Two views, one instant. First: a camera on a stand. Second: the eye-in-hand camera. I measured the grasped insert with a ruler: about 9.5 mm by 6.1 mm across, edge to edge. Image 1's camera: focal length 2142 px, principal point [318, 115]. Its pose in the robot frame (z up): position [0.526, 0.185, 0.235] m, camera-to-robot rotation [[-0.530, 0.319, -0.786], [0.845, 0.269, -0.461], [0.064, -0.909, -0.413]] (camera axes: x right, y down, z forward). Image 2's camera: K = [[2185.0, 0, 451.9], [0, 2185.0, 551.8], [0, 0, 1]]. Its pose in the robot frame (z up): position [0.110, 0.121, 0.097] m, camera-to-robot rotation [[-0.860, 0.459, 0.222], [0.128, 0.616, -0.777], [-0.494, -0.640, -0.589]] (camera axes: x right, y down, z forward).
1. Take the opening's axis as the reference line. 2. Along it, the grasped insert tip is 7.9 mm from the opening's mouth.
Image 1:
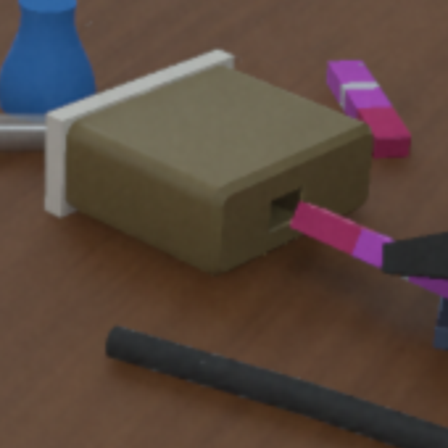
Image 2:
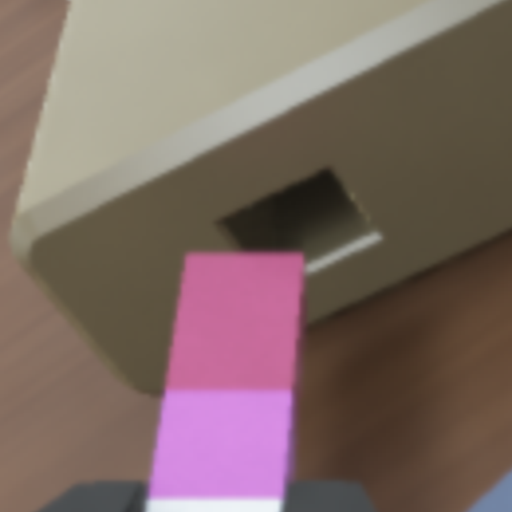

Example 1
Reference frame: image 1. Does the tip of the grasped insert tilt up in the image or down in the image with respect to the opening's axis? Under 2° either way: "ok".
ok
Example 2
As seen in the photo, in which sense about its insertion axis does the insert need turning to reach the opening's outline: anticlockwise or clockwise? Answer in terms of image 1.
anticlockwise
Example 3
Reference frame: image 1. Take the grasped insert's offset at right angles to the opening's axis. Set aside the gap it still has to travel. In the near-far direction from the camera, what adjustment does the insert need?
Move it farther from the camera.
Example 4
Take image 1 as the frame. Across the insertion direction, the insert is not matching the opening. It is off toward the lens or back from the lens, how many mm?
Toward the lens, 4 mm.
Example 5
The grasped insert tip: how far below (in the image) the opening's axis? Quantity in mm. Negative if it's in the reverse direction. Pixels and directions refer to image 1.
0
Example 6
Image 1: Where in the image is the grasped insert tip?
[304, 216]
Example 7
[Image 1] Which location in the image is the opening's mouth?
[286, 209]
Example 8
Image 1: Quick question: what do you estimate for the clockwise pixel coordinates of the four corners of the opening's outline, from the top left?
[271, 202], [303, 187], [301, 216], [270, 231]
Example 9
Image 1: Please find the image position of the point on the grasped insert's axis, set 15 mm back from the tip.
[355, 239]
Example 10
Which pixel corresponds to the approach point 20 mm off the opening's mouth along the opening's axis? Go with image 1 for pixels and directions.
[353, 239]
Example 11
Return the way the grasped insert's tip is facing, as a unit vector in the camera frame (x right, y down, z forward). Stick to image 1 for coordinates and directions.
[-0.76, -0.31, 0.57]
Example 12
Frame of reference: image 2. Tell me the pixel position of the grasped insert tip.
[248, 280]
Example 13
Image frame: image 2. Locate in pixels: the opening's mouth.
[298, 230]
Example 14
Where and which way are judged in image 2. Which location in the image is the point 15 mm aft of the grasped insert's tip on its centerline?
[234, 393]
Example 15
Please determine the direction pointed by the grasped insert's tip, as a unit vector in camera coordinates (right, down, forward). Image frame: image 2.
[0.00, -0.68, 0.74]
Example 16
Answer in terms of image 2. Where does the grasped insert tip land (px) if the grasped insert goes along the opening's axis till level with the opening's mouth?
[254, 226]
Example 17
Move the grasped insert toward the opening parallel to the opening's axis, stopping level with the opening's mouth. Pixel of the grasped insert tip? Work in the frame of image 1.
[278, 204]
